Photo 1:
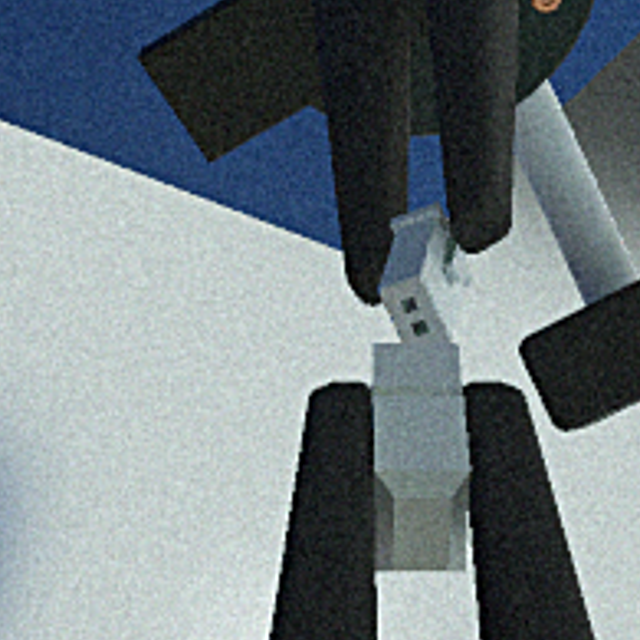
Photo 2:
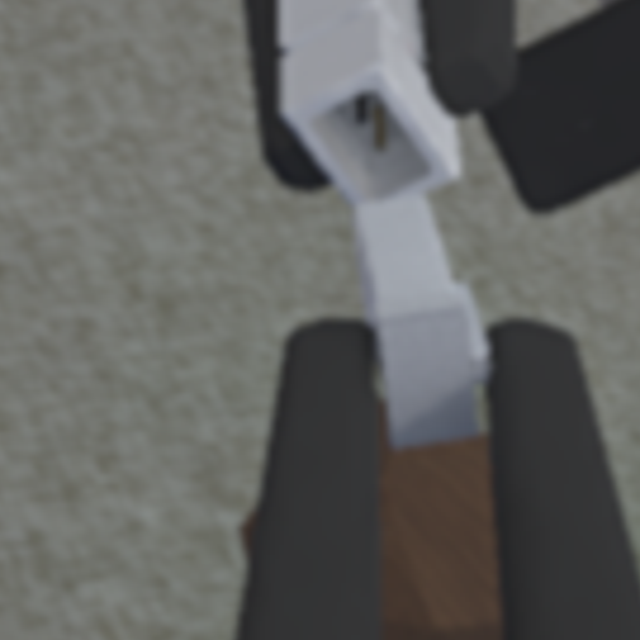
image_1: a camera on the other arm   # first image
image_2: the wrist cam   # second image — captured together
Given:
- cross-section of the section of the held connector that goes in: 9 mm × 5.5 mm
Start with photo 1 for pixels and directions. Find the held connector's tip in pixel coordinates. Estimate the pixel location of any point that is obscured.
(414, 316)
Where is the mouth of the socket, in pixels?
(413, 389)
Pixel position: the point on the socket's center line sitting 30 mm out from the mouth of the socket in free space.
(405, 248)
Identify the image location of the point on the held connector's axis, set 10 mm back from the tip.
(425, 277)
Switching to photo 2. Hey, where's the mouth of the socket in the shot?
(371, 146)
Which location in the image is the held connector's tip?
(394, 250)
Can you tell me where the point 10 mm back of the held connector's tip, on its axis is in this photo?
(412, 318)
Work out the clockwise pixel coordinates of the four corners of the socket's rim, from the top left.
(306, 120), (374, 85), (436, 172), (369, 206)
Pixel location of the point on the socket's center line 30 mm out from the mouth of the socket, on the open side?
(386, 398)
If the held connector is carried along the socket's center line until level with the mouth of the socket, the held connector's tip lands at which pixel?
(388, 159)
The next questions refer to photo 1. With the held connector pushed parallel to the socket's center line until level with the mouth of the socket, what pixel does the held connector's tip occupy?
(418, 376)
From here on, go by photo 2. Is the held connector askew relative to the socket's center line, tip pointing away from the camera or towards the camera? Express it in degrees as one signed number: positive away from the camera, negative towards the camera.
8
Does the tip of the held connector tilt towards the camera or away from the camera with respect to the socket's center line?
away
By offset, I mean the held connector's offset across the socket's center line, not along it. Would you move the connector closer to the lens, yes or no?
Yes
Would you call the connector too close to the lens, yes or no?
No
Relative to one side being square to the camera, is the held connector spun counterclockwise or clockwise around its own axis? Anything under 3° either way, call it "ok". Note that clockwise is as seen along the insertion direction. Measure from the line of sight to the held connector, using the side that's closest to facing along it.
clockwise
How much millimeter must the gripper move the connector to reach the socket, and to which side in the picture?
1.2 mm to the left
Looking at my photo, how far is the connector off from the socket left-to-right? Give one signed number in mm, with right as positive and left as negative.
+1.2 mm
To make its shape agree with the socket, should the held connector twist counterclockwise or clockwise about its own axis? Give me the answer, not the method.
counterclockwise
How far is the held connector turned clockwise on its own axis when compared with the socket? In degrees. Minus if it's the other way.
25
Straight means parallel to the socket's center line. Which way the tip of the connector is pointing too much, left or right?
It points too much to the left.
